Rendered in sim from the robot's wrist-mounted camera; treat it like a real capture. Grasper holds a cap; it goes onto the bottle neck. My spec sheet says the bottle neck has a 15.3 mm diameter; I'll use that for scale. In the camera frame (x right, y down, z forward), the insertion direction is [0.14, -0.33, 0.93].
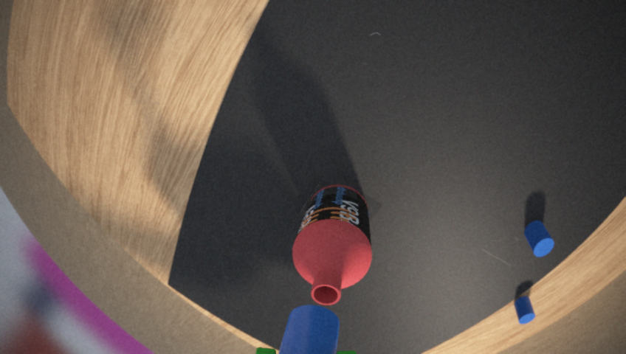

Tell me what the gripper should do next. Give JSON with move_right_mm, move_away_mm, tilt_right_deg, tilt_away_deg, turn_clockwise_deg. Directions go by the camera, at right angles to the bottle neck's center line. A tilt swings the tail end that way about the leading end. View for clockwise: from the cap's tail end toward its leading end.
{"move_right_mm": 3.0, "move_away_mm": 11.7, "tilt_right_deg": 0, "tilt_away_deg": -4, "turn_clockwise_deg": 0}

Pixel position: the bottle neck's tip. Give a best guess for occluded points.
(325, 295)

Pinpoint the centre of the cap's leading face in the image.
(314, 320)

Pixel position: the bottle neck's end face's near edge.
(327, 284)

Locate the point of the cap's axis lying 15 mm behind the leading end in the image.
(308, 350)

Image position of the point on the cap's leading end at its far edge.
(311, 334)

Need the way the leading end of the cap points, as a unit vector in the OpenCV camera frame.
[0.15, -0.38, 0.91]

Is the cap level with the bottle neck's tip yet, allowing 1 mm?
no

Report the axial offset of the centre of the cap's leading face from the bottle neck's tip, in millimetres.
29.2 mm
